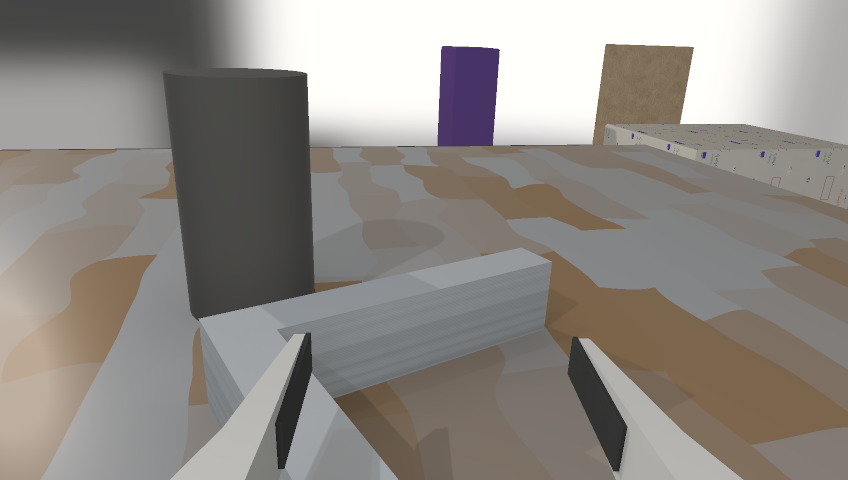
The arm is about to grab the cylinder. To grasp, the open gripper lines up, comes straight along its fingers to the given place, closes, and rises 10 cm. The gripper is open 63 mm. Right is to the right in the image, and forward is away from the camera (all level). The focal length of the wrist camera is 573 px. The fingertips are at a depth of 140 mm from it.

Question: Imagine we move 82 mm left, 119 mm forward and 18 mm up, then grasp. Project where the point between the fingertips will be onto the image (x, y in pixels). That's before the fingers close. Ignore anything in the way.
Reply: [243, 165]

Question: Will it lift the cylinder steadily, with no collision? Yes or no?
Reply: No

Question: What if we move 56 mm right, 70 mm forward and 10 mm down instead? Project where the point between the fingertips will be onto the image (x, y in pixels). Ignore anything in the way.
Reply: [587, 280]

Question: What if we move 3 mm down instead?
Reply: [441, 364]

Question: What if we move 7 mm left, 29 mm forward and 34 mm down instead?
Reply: [411, 400]

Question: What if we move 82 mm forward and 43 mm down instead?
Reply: [431, 340]

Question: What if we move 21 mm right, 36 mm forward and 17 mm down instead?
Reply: [502, 342]

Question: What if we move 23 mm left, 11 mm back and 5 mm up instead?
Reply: [342, 356]

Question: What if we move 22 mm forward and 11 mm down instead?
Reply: [437, 344]

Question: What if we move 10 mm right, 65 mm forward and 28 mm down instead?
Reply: [460, 327]
